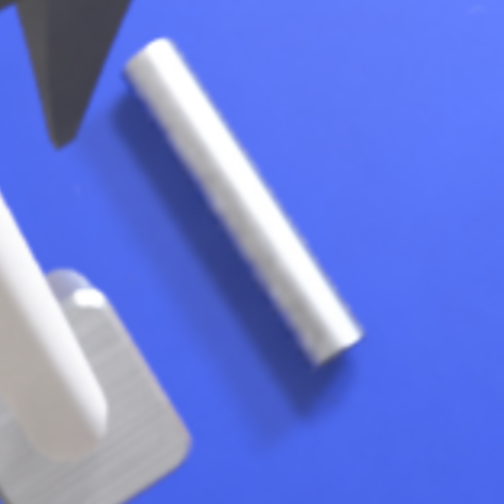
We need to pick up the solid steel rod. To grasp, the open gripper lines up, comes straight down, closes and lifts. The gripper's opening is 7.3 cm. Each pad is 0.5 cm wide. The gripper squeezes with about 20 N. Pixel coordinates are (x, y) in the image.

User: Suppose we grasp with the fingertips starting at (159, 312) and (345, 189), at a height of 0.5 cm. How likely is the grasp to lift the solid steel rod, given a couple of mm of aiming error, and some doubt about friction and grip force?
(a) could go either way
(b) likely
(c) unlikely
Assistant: b
